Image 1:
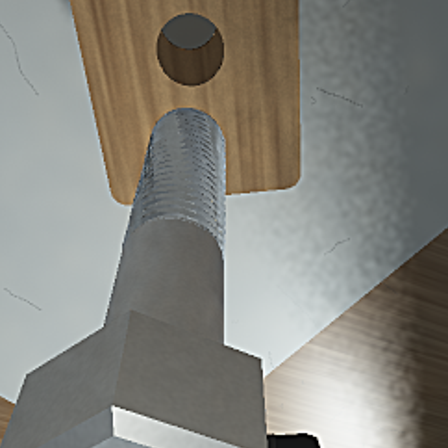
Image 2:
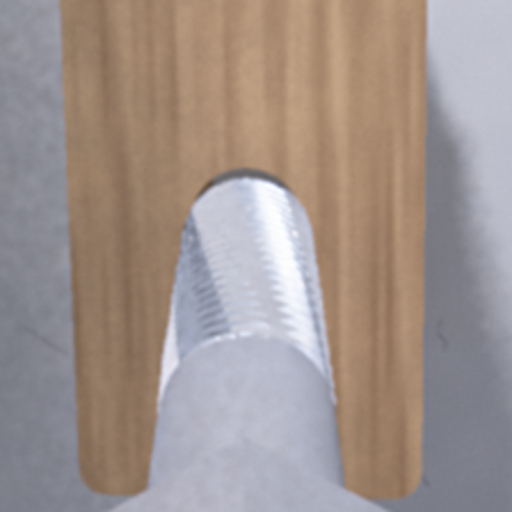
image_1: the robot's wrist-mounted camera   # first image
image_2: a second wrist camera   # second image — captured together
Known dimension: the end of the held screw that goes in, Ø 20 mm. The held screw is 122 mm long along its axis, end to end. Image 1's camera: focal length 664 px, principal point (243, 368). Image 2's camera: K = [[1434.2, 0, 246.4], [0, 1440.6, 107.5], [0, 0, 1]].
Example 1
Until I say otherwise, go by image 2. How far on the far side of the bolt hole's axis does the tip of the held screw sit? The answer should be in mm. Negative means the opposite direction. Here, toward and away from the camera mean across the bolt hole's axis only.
-11.0

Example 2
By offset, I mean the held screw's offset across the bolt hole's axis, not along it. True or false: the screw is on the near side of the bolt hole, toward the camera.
True

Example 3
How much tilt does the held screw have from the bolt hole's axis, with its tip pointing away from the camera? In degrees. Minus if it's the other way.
-1

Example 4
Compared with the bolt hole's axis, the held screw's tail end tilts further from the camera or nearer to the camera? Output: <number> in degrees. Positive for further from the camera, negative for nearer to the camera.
+1

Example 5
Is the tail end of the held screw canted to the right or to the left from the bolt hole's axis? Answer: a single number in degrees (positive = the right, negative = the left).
+4

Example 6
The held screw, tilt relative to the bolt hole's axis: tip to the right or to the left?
left
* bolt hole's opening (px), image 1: (190, 50)
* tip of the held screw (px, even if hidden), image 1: (187, 144)
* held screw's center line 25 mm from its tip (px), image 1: (182, 184)
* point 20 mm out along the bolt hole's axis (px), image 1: (191, 71)
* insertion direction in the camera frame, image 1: [-0.08, -0.64, 0.76]
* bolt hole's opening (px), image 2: (246, 222)
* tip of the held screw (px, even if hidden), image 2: (246, 238)
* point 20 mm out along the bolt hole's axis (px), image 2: (239, 255)
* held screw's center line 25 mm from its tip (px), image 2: (246, 298)
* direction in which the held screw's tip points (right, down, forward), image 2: [0.00, -0.23, 0.97]
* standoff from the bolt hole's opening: 44.9 mm
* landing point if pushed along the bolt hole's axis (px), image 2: (261, 165)
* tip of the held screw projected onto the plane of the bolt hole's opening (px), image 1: (185, 88)
